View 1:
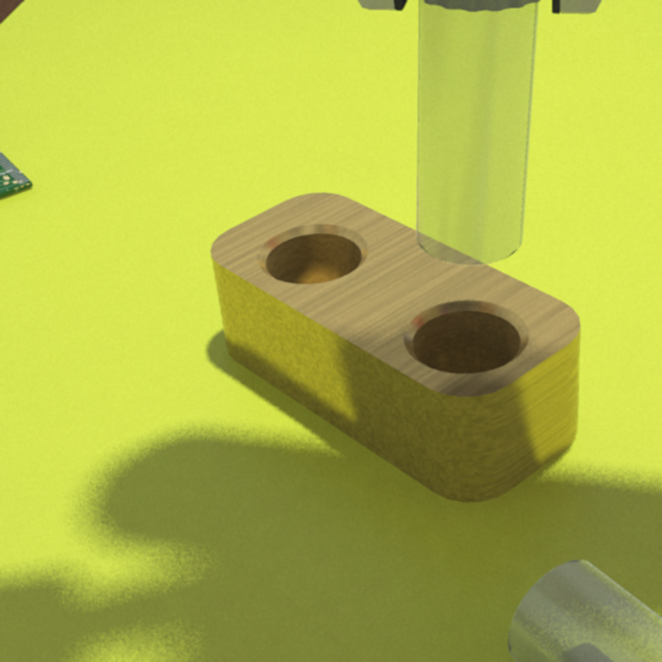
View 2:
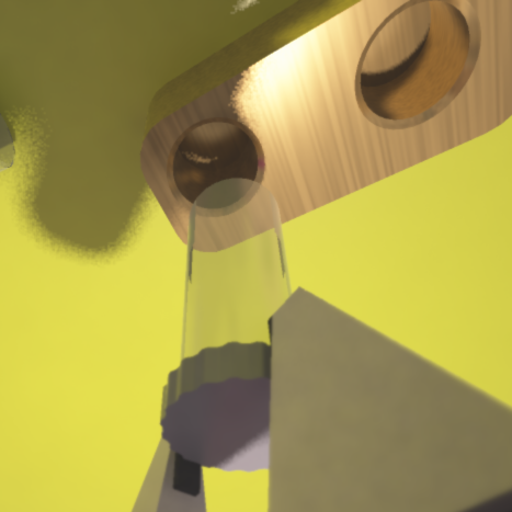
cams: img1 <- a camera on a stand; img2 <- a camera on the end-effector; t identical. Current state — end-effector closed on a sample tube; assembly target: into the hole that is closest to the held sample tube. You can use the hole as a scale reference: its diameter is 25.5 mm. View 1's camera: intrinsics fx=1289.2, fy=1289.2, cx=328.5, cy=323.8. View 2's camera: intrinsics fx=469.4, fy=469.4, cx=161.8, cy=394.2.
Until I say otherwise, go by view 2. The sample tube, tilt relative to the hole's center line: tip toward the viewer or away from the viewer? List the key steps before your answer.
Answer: If it were straight, the sample tube would be seen about 29° from end-on
It's seen about 32° from end-on
Its back end leans 32 - 29 = 3° away from the viewer, so its tip points toward the viewer
Answer: Toward
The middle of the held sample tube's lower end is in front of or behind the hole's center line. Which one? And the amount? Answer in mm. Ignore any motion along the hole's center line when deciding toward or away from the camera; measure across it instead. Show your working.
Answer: View 2: tip at (233, 220), hole at (215, 171)
View 1: tip at (469, 239), hole at (465, 335)
Let g be the gap along the axis, d the offset away from view 2's camera, and s the offset to the right in view 2
s ≈ 3.8 mm
In view 2 it looks 12.5 mm out along the axis: 0.4 g + 0.92 d - 0.03 s = 12.5
In view 1 it looks 21.8 mm out along the axis: 0.81 g + 0.27 d + 0.53 s = 21.8
Solving: g = 23.2 mm, d = 3.6 mm
Answer: 3.6 mm behind
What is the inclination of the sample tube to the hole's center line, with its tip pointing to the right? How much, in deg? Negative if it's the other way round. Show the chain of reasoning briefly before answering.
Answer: Tip at (233, 220)
50 mm back along its center line: (239, 356)
If it were straight, that would be at (247, 346)
The difference has a component of 8.9 px to the left
At about 5.03 px/mm, that's 8.9 / 5.03 = 1.8 mm
Its back end leans asin(1.8 / 50) = 2° that way, so its tip points to the right
Answer: 2
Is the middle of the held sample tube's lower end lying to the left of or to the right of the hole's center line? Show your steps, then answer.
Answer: Tip at (233, 220), hole at (215, 171)
Gap along the axis ≈ 23.3 mm
Pushed straight in, it lands at (229, 181)
Its miss has a component of 12.8 px to the right
Scale that way ≈ 3.38 px/mm
Offset = 12.8 / 3.38 = 3.8 mm
Answer: Right
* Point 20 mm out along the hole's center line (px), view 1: (463, 264)
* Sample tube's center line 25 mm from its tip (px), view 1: (473, 141)
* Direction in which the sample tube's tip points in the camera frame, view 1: [0.03, 0.81, 0.59]
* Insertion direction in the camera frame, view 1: [0.09, 0.81, 0.58]
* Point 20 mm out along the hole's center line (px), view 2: (217, 203)
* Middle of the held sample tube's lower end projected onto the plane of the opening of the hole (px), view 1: (471, 323)
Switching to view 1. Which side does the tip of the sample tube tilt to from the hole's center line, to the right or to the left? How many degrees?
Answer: 3° left
